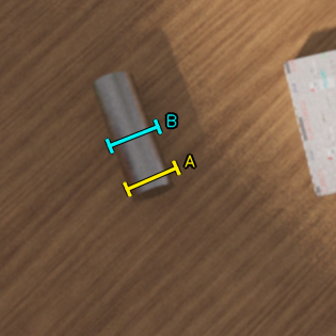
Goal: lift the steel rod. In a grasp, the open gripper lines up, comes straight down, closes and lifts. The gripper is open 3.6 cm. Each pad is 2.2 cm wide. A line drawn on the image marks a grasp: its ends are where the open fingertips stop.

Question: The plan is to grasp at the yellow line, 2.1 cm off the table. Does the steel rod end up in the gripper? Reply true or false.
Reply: false
